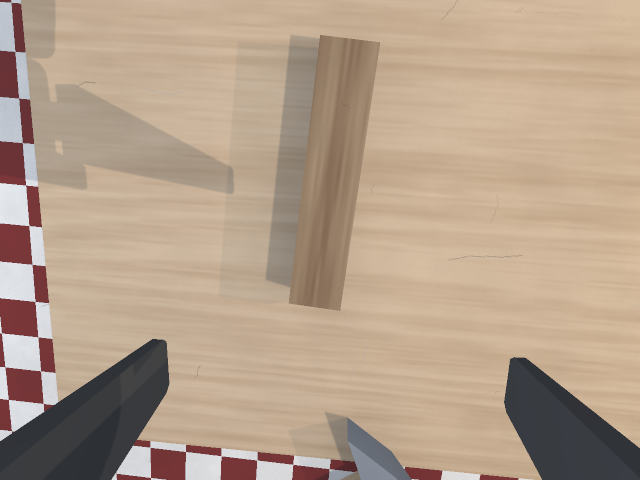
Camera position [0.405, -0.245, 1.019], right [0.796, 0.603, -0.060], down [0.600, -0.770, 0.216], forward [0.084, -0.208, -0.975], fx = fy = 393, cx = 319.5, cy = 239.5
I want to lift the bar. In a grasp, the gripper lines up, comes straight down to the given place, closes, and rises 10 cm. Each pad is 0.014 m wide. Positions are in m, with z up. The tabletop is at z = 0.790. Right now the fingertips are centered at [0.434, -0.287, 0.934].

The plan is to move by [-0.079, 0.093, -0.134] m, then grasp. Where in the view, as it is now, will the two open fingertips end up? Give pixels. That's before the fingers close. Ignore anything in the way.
[249, 9] and [410, 9]

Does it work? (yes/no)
no
